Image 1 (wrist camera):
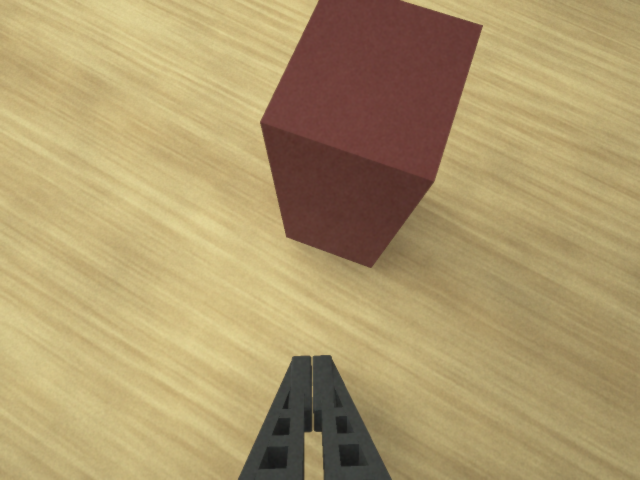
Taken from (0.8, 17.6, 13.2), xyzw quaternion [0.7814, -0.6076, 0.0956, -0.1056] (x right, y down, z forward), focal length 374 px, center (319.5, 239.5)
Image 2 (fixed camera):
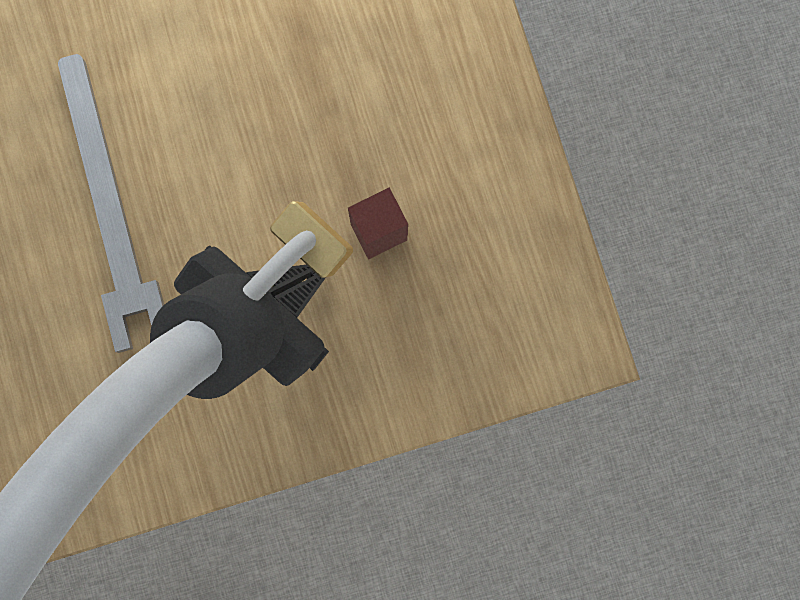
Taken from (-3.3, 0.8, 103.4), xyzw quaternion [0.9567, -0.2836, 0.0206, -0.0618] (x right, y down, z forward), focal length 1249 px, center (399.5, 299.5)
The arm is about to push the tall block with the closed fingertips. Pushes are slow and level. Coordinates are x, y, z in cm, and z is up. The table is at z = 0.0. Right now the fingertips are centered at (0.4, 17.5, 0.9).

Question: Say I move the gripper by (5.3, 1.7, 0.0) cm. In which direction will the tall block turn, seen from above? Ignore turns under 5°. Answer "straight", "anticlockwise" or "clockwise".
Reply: clockwise
